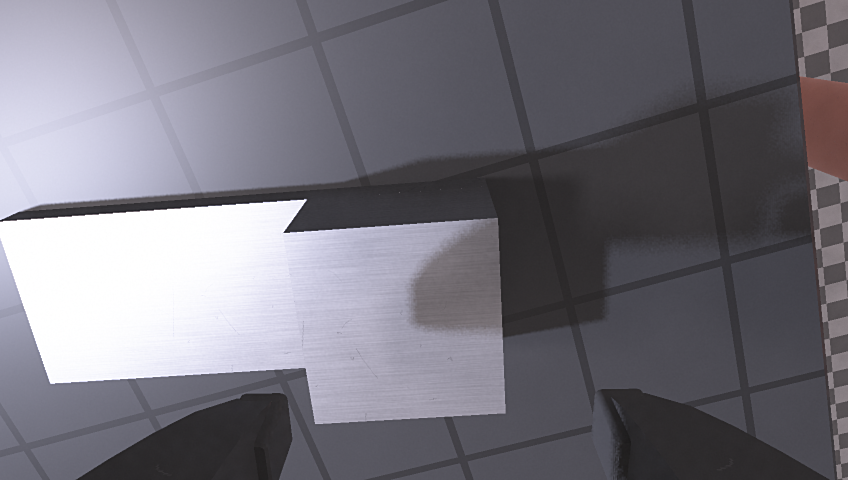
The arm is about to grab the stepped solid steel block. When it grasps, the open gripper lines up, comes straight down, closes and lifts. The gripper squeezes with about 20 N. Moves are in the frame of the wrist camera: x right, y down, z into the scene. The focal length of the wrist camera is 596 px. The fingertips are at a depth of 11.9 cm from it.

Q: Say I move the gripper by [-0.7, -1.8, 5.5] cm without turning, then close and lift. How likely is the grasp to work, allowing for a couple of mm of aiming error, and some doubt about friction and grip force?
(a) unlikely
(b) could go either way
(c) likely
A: c
